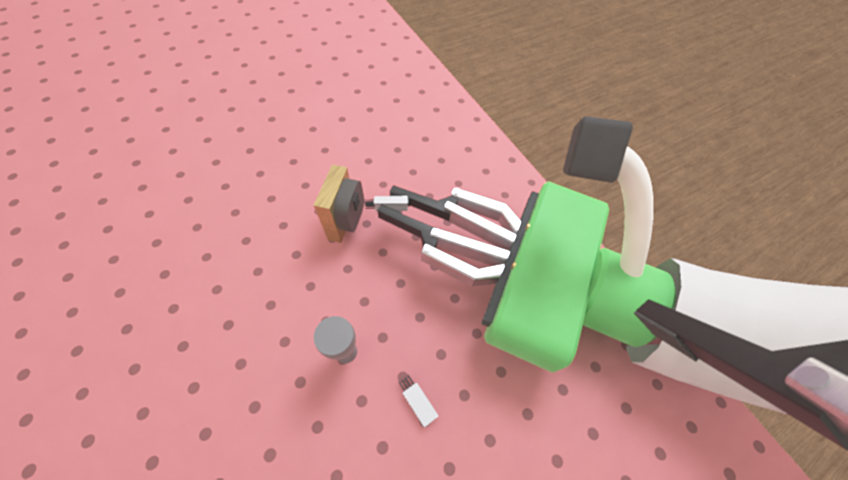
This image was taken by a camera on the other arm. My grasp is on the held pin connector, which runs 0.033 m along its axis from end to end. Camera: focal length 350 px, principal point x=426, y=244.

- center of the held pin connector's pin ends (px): x=364, y=204
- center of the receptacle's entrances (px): x=357, y=201
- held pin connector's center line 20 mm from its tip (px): x=390, y=203
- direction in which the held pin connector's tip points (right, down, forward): [-1.00, 0.02, -0.06]
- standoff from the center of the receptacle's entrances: 6 mm
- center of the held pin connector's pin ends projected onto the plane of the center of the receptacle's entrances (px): x=357, y=202
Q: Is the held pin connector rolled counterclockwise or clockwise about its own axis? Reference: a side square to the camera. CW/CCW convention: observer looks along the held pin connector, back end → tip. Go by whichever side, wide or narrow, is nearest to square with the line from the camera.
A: clockwise
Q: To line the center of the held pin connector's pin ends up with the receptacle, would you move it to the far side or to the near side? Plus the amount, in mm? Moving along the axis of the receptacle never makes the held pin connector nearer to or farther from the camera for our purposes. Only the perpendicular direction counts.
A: Can't tell exactly from this view: probably between 5 mm to the near side and 7 mm to the far side. A closer look or another angle would help.
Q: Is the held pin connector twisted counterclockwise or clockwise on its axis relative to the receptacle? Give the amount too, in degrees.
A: Unclear from this view: somewhere between 31 degrees clockwise and 10 degrees counterclockwise. A closer look or another angle would help.
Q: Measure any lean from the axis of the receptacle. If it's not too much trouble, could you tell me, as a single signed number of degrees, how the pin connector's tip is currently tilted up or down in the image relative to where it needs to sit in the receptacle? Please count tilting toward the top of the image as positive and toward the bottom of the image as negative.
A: -13°
